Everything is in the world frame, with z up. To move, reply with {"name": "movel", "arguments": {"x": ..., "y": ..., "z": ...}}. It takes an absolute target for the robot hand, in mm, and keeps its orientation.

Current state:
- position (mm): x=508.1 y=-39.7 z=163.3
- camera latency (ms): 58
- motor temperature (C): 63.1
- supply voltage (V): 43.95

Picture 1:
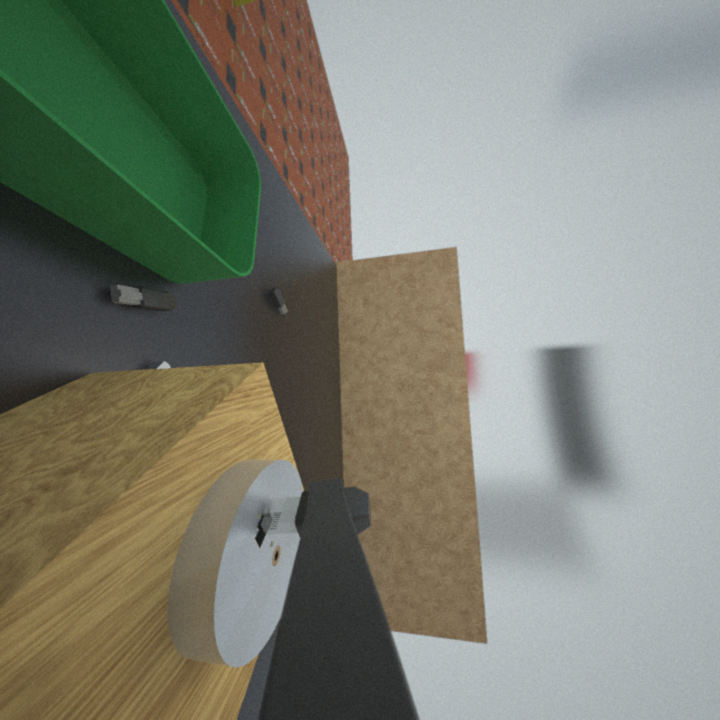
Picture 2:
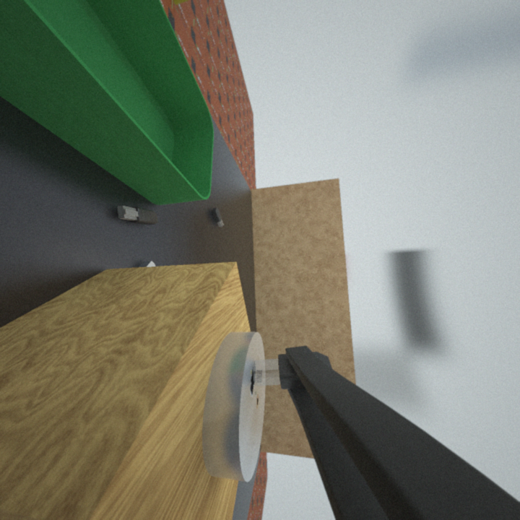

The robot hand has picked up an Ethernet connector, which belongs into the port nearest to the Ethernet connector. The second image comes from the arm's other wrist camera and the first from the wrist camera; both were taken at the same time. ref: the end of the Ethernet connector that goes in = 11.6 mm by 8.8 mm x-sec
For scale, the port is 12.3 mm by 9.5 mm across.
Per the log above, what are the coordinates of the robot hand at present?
x=508.1 y=-39.7 z=163.3

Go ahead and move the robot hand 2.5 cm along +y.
{"name": "movel", "arguments": {"x": 508.1, "y": -14.7, "z": 163.3}}

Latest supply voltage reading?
43.95 V
